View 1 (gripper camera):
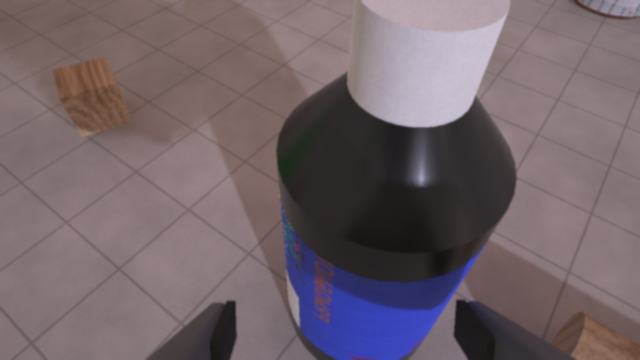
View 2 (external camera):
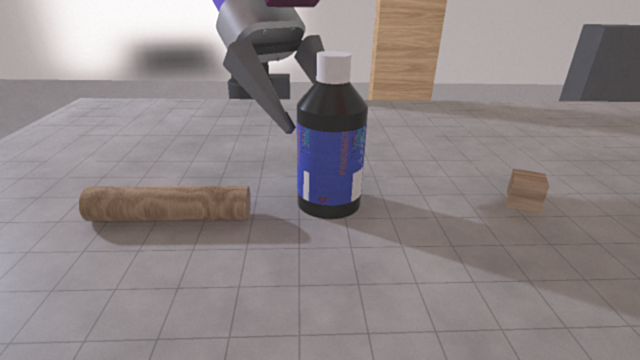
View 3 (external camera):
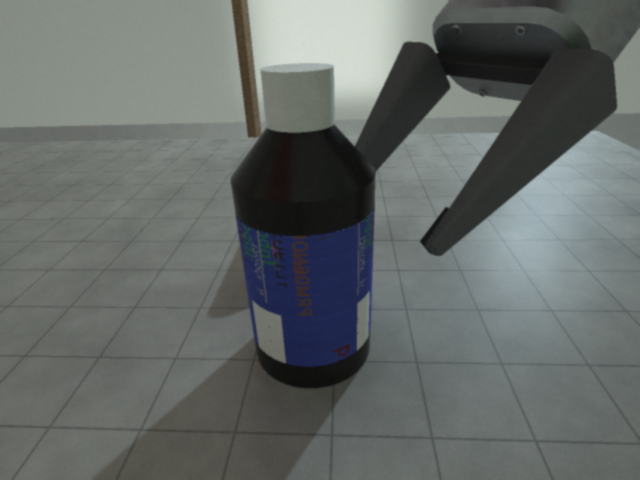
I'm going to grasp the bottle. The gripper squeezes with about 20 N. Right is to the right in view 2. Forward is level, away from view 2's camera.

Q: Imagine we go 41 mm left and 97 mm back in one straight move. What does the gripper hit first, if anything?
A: The bottle
